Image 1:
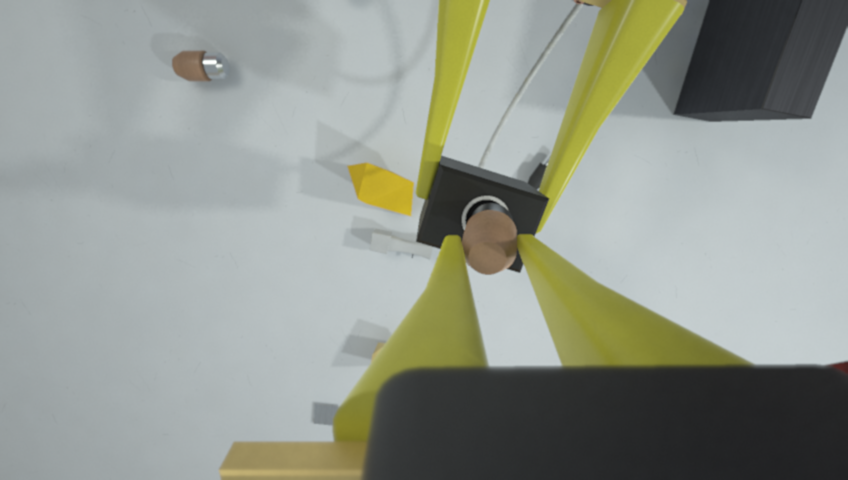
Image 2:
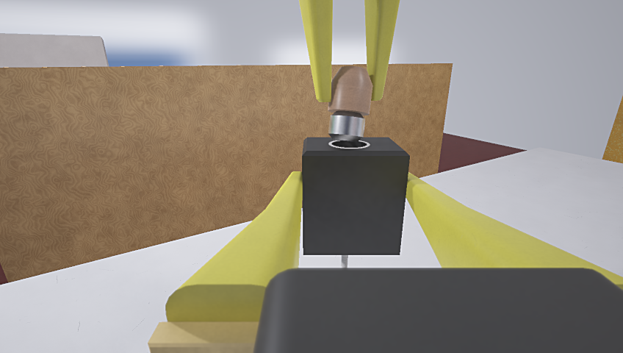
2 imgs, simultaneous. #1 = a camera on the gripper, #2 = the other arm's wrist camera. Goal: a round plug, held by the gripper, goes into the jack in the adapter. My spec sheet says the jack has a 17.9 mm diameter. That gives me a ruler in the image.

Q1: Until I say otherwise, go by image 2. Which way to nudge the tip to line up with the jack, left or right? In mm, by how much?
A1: right, 2 mm
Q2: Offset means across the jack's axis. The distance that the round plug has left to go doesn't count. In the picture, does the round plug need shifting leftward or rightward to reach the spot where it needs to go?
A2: It needs shifting rightward.
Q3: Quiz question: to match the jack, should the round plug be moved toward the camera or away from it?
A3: Away from it
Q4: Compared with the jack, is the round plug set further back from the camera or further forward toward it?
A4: Further forward
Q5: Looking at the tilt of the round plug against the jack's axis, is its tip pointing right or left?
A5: left
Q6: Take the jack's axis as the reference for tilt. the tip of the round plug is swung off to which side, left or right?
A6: left
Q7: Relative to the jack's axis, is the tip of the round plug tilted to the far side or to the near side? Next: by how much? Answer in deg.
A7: near side, 13.6°
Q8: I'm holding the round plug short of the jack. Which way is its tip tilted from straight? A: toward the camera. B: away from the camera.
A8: A
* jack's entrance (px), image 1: [485, 219]
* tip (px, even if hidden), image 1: [492, 220]
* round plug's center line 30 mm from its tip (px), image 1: [488, 252]
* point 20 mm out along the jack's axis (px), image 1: [491, 231]
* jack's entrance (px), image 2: [349, 144]
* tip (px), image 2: [345, 140]
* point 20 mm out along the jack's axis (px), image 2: [350, 103]
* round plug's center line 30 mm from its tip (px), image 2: [352, 79]
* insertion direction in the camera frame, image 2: [0.00, 0.95, 0.32]
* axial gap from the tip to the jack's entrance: 2 mm
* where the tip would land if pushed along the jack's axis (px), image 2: [344, 144]
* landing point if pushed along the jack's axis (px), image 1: [491, 219]
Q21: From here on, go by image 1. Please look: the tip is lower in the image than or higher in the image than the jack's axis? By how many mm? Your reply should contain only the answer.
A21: 0 mm
